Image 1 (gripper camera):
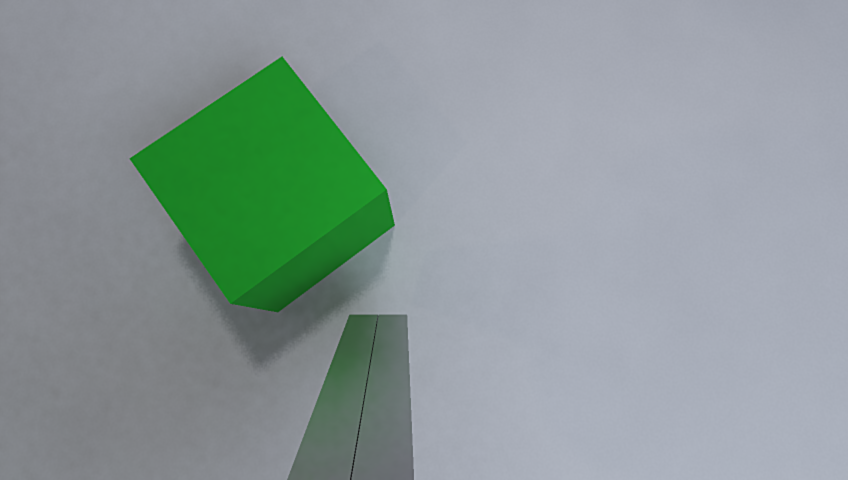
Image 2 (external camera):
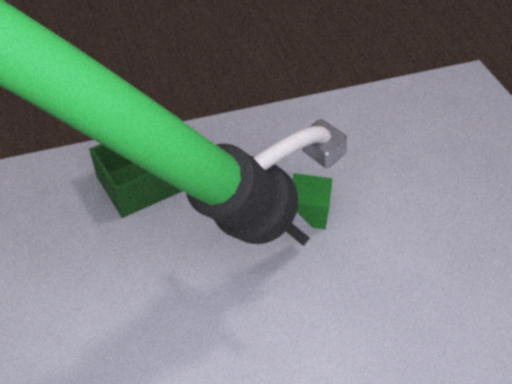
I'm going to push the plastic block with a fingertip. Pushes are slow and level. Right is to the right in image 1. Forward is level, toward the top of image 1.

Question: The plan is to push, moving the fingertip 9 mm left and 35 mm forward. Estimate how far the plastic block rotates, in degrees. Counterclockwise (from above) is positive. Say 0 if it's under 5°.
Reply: 23

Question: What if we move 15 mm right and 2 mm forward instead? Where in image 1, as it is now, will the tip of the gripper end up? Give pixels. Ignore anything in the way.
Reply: (441, 325)
